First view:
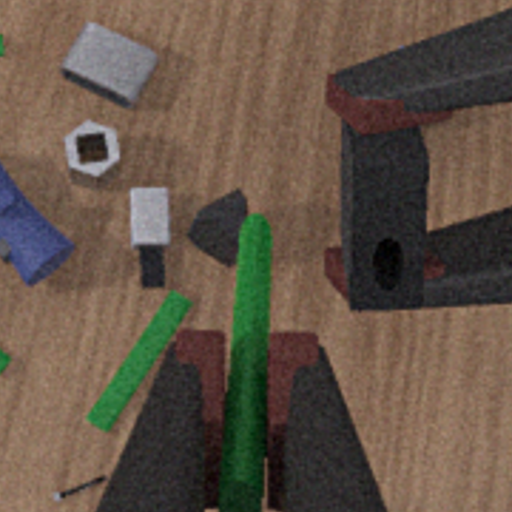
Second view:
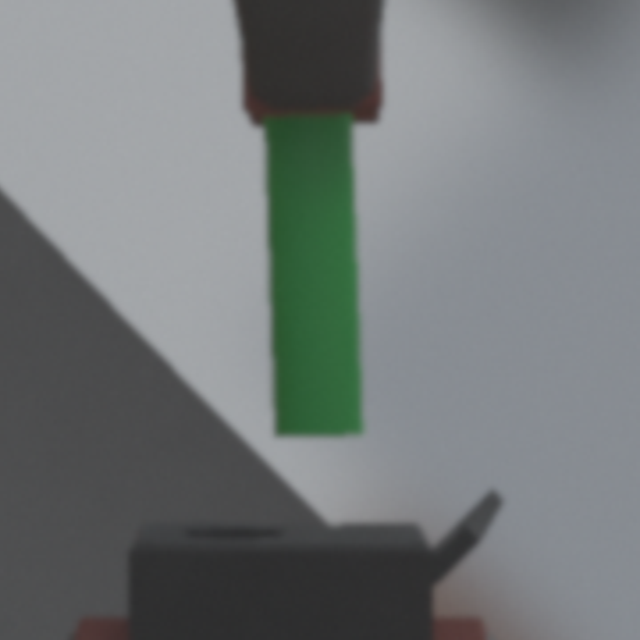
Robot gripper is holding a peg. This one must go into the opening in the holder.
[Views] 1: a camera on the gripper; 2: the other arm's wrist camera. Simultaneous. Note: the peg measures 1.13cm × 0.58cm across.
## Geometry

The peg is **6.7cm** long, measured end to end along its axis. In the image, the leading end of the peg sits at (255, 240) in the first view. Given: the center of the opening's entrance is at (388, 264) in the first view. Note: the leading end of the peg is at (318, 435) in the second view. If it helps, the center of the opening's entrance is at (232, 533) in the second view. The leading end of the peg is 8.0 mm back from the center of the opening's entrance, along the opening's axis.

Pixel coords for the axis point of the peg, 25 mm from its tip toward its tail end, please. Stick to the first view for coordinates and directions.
(251, 322)

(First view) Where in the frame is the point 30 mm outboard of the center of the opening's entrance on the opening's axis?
(405, 356)

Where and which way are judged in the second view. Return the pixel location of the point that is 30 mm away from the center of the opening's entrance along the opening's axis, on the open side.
(232, 256)

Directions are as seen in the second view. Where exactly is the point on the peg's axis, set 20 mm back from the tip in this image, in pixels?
(313, 275)

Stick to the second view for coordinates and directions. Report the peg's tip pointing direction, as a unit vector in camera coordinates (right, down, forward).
[0.03, 1.00, -0.06]

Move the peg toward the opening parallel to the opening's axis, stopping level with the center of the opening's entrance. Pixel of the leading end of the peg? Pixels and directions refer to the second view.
(318, 499)

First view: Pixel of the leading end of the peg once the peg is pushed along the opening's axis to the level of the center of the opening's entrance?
(256, 219)

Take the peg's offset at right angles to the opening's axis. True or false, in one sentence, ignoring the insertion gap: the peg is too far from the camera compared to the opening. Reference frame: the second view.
True, it is too far from the camera.

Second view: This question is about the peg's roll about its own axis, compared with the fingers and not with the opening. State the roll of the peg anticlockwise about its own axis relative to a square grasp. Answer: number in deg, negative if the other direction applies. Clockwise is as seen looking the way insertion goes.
0

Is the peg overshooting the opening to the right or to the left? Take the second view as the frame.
right

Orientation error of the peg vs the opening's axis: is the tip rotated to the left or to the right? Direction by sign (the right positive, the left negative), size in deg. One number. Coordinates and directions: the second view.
2

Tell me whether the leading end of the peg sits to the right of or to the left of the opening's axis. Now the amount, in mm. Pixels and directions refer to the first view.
23.3 mm left
